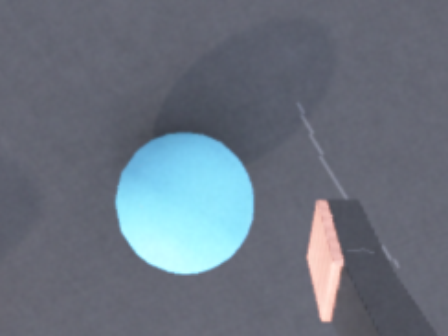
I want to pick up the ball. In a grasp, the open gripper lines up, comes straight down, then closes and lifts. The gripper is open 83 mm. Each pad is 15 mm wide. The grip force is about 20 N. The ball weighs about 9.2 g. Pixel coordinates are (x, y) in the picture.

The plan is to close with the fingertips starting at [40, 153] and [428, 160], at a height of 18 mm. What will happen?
A finger catches its edge, and pushes it aside.
